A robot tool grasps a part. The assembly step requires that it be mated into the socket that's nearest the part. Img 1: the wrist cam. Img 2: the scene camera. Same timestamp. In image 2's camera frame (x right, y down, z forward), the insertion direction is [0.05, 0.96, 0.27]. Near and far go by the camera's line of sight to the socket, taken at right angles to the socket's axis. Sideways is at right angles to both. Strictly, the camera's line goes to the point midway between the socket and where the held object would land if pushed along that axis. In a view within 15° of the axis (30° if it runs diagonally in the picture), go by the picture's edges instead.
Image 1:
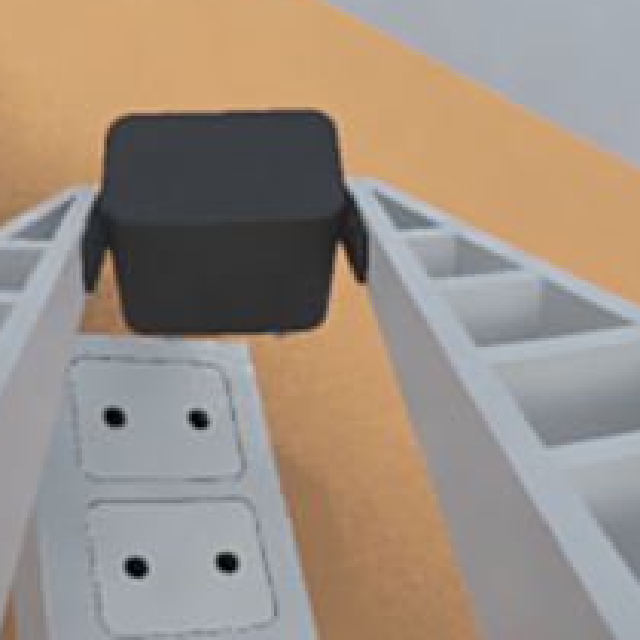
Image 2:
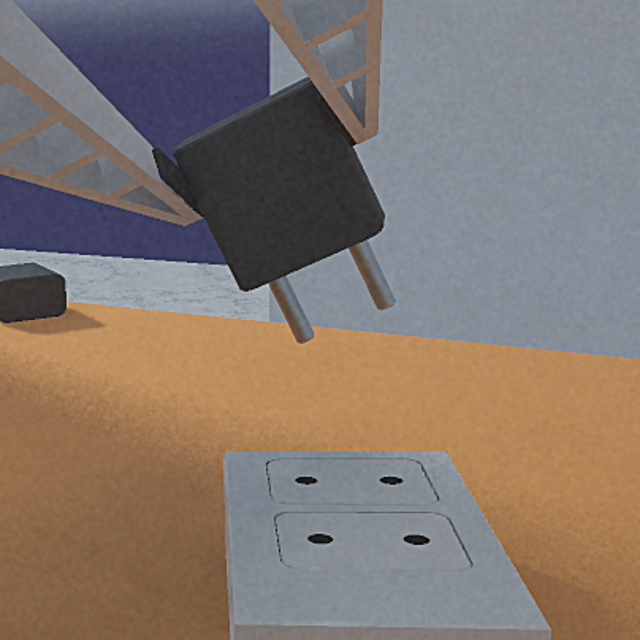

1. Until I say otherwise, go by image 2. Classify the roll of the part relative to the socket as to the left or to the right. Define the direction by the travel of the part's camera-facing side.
left
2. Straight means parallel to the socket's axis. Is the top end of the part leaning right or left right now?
Left
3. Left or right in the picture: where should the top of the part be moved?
Right
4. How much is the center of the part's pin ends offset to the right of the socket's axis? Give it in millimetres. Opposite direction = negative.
-1
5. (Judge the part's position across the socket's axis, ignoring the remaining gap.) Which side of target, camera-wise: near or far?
Far.
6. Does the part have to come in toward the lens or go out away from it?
in
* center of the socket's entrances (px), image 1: [157, 419]
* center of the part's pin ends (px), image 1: [225, 332]
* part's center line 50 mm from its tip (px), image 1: [222, 170]
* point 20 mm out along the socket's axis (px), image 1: [195, 379]
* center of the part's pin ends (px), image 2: [346, 323]
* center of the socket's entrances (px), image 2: [348, 480]
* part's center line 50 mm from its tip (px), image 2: [248, 120]
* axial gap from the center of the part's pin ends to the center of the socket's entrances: 37 mm
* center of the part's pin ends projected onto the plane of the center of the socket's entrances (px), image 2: [343, 477]
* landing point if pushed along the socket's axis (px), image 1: [151, 412]
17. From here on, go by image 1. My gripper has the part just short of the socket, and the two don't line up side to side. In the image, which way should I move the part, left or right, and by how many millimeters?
Right, 2 mm
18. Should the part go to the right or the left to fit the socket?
It should go to the right.
